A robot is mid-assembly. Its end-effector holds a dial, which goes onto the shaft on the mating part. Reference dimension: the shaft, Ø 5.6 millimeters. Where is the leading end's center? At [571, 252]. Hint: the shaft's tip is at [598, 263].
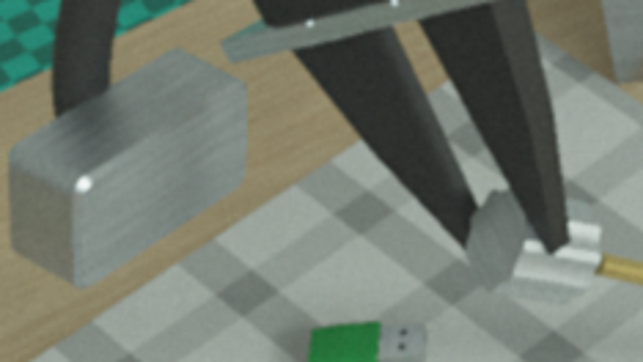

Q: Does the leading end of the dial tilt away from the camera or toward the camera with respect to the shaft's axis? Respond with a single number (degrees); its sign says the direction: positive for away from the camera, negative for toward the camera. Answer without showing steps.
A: 0
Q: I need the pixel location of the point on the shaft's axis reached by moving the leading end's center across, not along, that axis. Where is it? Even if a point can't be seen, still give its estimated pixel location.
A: [571, 257]
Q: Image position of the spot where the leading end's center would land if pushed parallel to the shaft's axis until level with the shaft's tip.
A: [598, 258]
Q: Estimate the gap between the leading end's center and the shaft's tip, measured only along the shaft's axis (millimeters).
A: 7.7 mm
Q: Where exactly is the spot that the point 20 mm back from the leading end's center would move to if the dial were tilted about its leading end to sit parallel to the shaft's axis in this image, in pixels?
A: [499, 236]
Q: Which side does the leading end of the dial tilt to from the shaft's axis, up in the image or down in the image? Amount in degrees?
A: Up, 2 degrees
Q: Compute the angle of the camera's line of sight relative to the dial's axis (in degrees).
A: 56 degrees
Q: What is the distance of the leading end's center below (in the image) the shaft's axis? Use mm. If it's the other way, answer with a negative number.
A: -1.1
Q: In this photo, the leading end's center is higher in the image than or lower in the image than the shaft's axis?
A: Higher
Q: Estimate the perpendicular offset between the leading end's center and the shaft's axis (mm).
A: 1.2 mm
